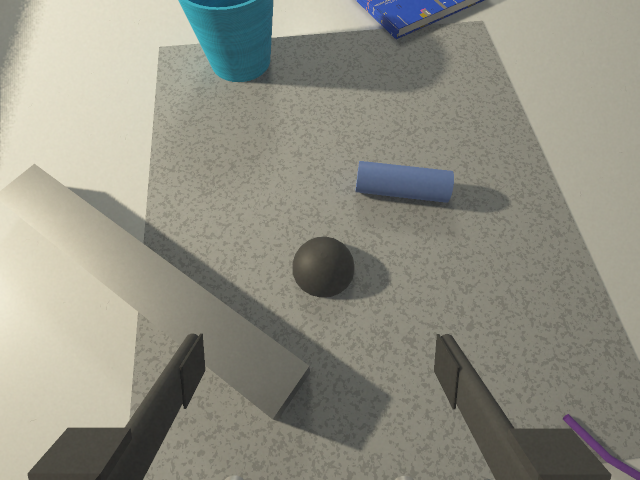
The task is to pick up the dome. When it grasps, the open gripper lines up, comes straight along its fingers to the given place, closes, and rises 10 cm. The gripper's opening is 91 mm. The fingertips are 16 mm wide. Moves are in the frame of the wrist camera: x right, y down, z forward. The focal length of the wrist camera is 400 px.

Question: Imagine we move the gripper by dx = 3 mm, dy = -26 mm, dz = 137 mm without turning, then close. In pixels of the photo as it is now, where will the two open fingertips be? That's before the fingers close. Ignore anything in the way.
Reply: [261, 265] and [385, 265]

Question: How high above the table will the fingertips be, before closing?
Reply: 13 mm

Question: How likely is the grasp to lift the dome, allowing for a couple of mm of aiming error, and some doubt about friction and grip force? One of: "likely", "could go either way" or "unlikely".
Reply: could go either way

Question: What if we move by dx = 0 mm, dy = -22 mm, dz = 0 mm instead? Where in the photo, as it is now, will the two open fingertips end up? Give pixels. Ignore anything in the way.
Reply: [204, 297] and [435, 297]

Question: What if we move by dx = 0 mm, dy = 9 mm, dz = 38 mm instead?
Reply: [227, 347] and [412, 347]
